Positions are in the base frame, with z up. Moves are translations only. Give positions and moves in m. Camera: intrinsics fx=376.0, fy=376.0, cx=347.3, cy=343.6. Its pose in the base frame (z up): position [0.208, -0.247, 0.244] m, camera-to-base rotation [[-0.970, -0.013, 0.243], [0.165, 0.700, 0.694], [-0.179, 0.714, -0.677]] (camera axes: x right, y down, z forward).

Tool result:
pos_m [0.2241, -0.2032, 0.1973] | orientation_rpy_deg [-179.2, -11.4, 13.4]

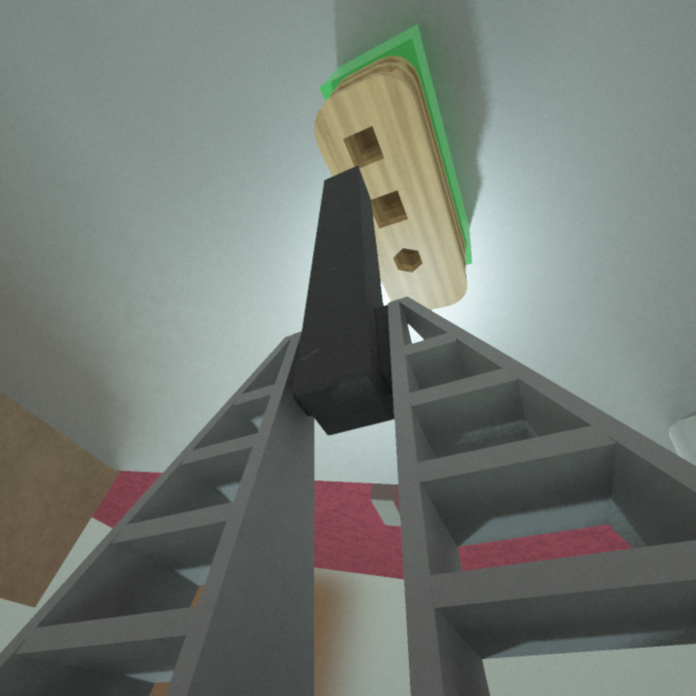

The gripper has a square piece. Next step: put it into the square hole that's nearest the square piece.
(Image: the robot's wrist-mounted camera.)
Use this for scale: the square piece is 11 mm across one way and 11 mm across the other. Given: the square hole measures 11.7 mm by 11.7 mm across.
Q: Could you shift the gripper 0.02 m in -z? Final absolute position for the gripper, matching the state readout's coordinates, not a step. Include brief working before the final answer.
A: Now at [0.2241, -0.2032, 0.1973]
Move by [0.0000, 0.0000, -0.0200]
x: 0.2241 + 0.0000 = 0.2241
y: -0.2032 + 0.0000 = -0.2032
z: 0.1973 - 0.0200 = 0.1773
=> [0.2241, -0.2032, 0.1773]
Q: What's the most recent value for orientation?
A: [-179.2, -11.4, 13.4]
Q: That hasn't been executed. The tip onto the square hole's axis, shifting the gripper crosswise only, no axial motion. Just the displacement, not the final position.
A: [0.0004, -0.0001, 0.0000]
